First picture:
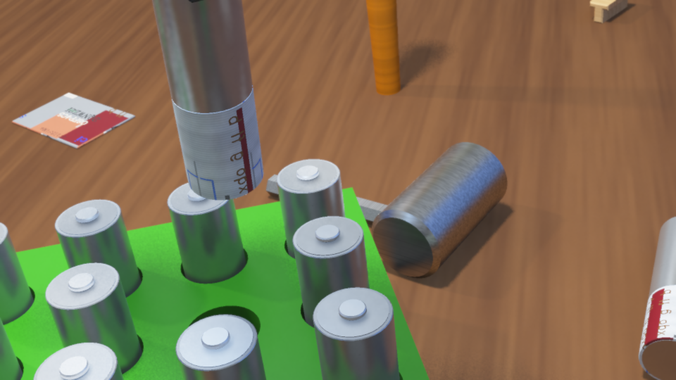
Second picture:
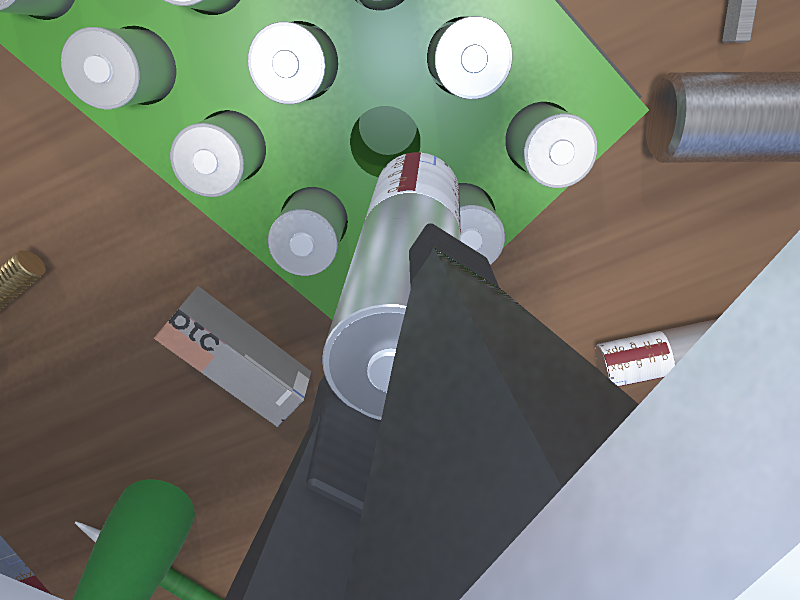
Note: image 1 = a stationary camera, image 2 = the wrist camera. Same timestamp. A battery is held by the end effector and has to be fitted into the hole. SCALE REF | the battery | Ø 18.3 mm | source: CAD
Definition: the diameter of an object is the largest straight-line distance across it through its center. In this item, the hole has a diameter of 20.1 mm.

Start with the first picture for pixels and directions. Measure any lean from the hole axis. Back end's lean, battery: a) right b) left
a
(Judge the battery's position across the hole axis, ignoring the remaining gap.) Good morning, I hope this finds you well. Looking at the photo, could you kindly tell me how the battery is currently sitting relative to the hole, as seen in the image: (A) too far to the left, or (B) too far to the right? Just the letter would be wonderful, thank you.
B
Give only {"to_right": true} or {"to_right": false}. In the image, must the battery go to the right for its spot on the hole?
{"to_right": false}
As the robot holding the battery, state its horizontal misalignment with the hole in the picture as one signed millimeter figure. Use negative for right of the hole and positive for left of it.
-8.9 mm
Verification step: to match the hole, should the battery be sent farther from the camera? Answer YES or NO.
NO
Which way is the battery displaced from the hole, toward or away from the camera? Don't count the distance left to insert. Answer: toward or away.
away
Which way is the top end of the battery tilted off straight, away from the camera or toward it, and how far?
Toward the camera, 8.1 degrees
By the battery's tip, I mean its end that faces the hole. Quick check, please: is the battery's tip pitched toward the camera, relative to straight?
No
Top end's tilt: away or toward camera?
toward
